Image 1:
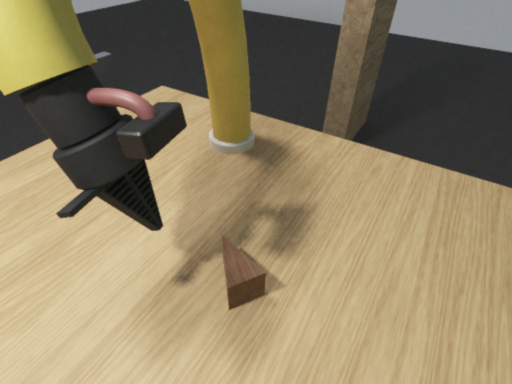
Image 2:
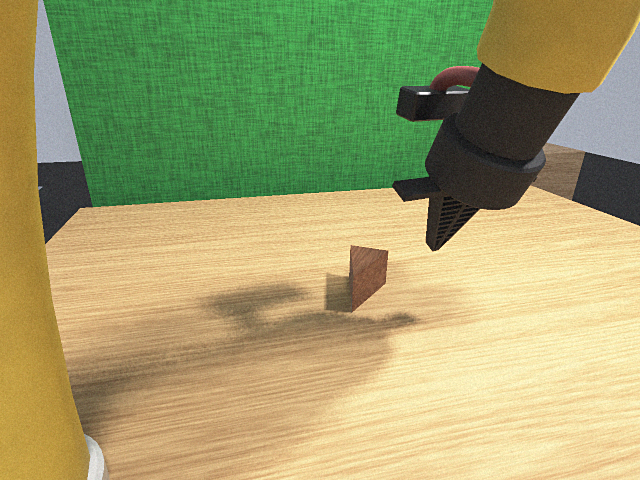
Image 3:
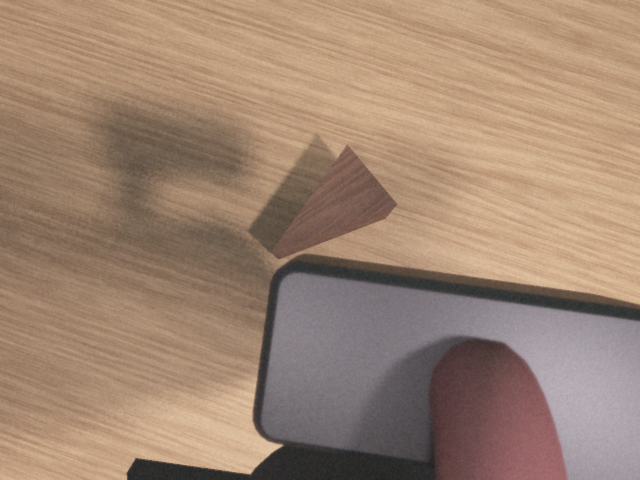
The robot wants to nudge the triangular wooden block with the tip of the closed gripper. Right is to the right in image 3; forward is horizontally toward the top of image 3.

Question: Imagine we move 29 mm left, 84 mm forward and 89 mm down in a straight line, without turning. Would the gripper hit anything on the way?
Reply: Yes.
